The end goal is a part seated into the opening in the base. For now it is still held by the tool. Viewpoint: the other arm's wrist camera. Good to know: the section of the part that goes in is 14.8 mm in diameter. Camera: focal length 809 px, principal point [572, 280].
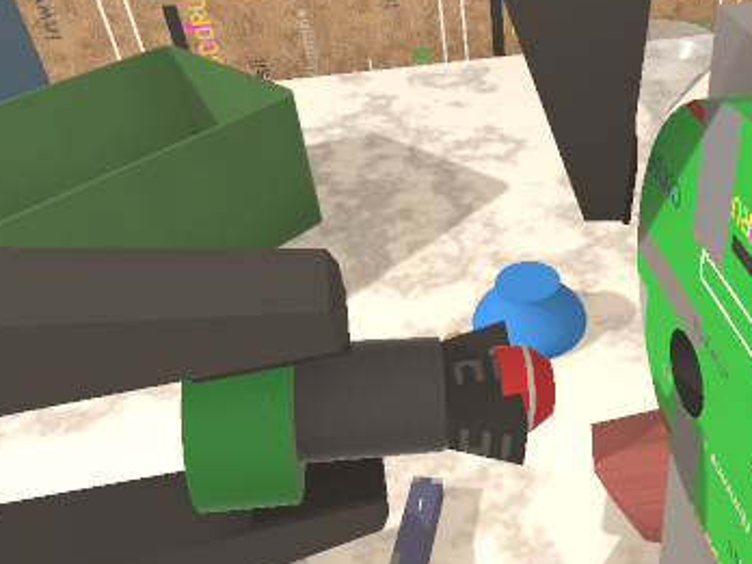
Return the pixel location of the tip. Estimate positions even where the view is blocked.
[548, 386]

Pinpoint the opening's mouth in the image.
[686, 373]

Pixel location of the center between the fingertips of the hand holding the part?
[365, 397]

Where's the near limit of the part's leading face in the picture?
[555, 385]

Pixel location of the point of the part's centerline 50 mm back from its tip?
[237, 406]

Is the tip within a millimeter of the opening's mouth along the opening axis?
no

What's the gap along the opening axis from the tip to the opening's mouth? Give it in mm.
24 mm

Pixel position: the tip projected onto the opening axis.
[553, 399]

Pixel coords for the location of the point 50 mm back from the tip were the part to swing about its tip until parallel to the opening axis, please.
[244, 447]

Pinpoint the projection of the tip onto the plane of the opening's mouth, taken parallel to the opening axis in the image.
[678, 361]

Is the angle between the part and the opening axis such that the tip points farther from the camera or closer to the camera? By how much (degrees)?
farther, 4°

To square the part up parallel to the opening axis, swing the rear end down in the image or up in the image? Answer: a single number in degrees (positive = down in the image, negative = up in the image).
7

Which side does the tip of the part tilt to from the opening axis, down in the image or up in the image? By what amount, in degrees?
down, 7°

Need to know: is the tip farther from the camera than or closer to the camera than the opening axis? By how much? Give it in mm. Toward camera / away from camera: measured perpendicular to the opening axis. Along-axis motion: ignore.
farther, 3 mm
